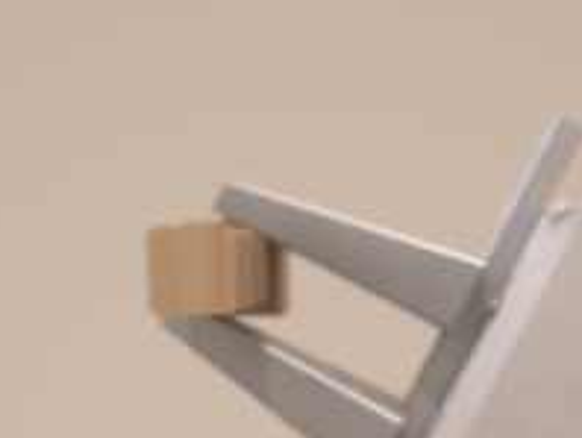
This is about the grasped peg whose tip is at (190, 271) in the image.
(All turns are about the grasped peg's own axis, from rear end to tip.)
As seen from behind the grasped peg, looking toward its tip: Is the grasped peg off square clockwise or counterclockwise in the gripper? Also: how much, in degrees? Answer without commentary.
clockwise, 27°
